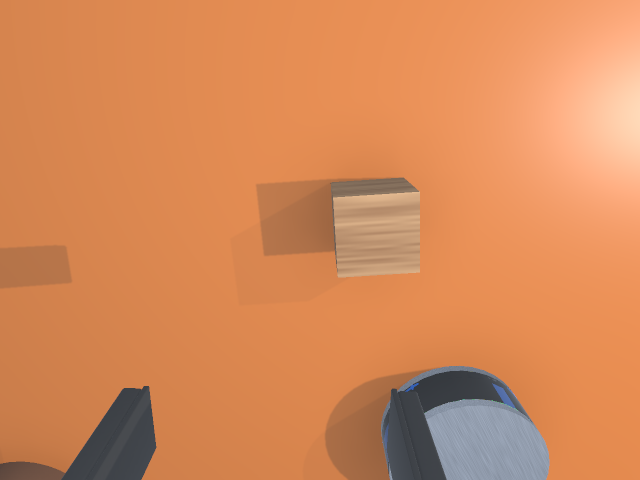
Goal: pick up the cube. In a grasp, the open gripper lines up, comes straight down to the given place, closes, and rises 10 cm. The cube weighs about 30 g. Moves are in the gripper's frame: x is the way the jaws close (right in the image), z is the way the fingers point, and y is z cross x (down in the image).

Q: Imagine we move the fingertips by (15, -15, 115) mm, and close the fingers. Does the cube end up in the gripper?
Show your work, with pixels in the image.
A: Open fingertips: (268, 225) and (385, 227)
Their height above the table: 19 mm
Way in: a finger hits the cube at (392, 218).
Answer: No.

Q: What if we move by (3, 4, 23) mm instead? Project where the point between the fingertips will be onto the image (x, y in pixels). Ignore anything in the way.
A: (289, 373)

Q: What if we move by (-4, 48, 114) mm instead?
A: (286, 344)
